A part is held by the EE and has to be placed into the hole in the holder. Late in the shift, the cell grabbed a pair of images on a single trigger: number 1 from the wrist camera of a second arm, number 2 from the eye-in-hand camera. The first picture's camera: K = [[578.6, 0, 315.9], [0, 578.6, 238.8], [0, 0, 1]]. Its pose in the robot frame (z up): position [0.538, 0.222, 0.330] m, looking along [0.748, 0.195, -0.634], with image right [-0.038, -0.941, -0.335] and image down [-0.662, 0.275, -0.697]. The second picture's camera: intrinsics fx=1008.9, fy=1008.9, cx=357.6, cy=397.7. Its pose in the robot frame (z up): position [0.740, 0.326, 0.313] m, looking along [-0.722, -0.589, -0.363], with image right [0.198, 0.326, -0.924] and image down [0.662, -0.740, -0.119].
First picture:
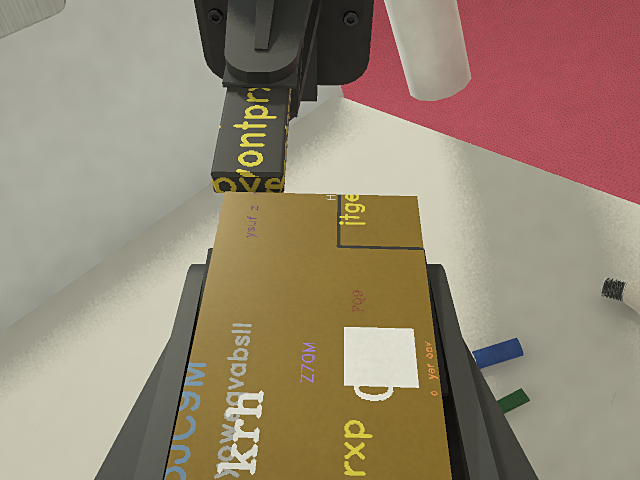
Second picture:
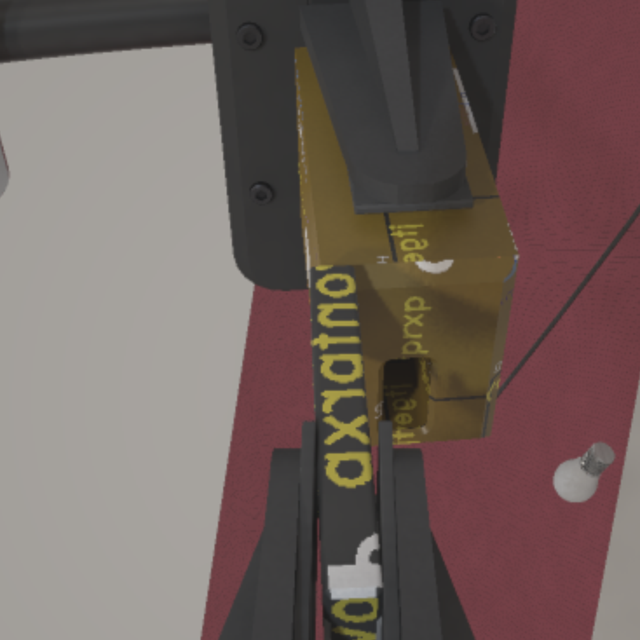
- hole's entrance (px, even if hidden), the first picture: (348, 230)
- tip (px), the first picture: (247, 185)
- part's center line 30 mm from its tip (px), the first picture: (259, 95)
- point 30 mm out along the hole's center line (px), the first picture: (348, 142)
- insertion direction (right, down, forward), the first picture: [-0.04, 0.73, -0.68]
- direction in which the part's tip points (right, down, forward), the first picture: [-0.01, 0.76, -0.65]
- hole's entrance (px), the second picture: (406, 398)
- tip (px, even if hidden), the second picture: (332, 305)
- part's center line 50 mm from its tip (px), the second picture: (353, 626)
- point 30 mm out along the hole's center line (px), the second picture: (437, 564)
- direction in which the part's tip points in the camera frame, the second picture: [-0.06, -0.71, 0.70]
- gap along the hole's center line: 1 mm
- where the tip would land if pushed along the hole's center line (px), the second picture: (331, 300)
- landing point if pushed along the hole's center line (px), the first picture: (247, 188)
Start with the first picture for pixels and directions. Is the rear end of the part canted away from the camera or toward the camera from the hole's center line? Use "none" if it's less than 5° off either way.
none
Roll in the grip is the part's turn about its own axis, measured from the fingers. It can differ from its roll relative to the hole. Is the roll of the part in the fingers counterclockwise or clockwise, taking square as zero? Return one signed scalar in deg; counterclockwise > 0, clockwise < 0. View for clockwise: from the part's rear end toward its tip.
0
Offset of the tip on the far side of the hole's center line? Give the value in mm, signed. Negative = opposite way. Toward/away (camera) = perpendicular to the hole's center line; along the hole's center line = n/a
-10
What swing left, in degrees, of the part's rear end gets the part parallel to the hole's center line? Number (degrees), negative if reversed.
-1
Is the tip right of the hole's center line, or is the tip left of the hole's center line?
left
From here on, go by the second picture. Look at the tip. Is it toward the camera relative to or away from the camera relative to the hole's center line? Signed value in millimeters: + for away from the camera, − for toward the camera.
-22
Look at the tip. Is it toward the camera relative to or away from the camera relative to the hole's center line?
toward
